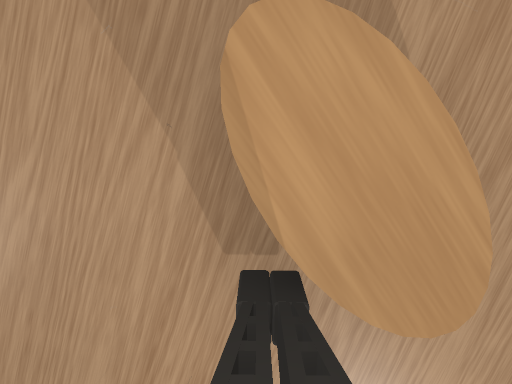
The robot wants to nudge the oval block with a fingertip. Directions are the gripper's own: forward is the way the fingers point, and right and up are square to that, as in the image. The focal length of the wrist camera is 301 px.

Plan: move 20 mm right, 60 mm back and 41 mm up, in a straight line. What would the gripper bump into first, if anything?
The oval block
